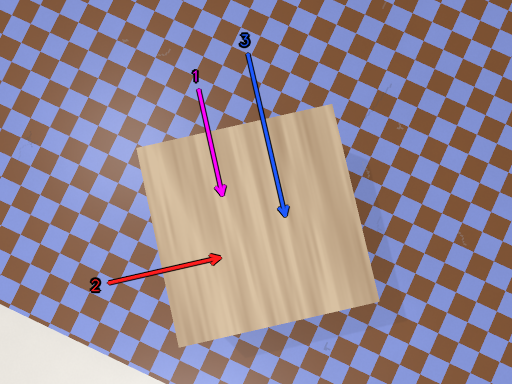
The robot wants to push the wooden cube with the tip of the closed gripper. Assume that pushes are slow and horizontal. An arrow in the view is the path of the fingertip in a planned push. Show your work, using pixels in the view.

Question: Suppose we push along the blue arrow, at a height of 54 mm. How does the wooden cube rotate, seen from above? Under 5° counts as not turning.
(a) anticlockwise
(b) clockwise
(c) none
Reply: Center of mass: (256, 224)
Path: (247, 54) to (285, 215)
Looking along the push, its line passes 10 mm left of the center of mass.
Pushing on the left turns it clockwise.
Answer: b
